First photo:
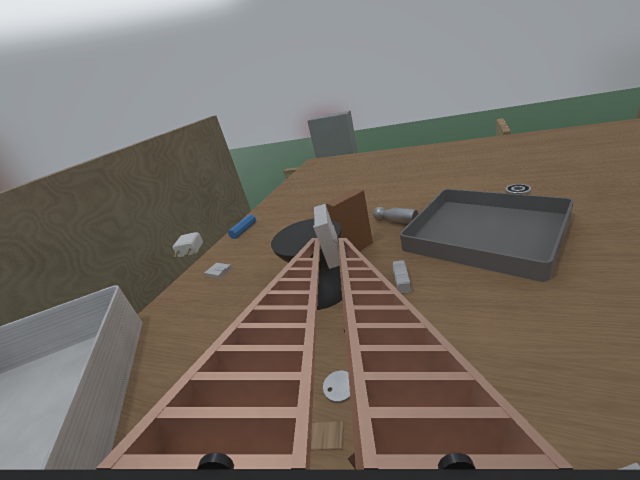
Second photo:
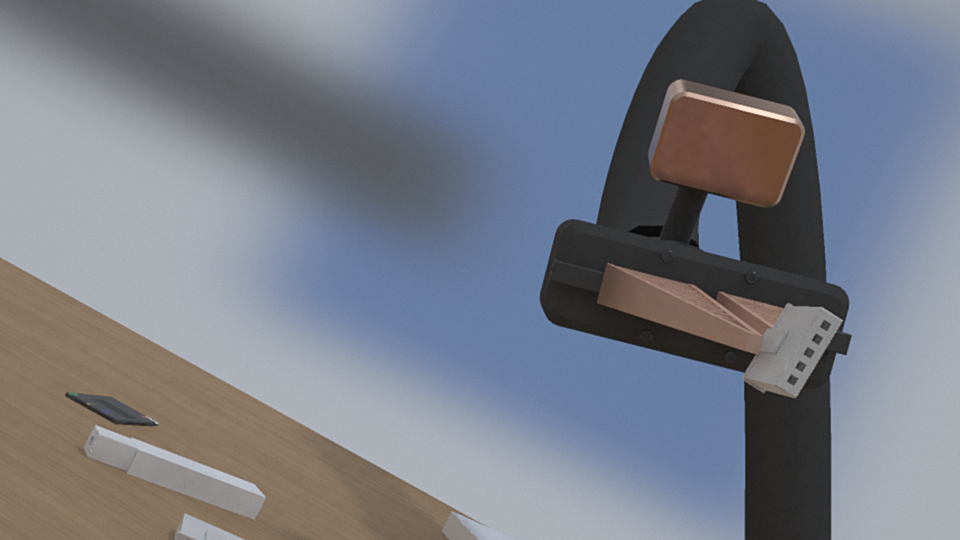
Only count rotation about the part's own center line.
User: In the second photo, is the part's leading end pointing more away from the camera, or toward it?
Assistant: toward
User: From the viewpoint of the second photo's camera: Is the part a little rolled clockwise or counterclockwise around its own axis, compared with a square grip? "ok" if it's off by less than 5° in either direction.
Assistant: clockwise
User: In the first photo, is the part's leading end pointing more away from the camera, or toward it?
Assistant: away
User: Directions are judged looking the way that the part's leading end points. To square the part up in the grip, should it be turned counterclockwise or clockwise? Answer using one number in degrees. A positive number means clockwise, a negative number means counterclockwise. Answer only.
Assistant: 18
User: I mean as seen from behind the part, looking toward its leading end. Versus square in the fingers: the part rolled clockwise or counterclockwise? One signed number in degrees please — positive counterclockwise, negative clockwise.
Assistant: 18
